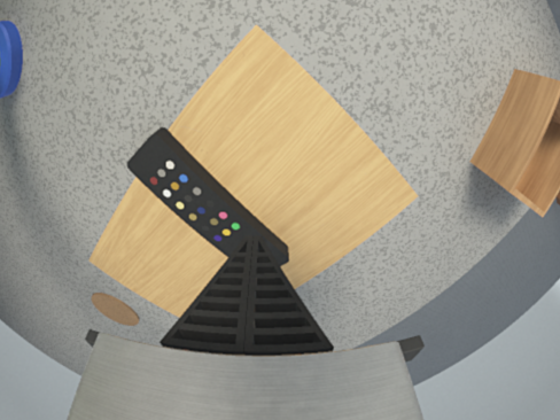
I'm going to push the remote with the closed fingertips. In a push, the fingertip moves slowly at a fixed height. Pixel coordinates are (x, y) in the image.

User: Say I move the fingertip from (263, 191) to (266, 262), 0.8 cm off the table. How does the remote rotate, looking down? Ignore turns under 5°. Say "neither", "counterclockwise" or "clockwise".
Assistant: clockwise
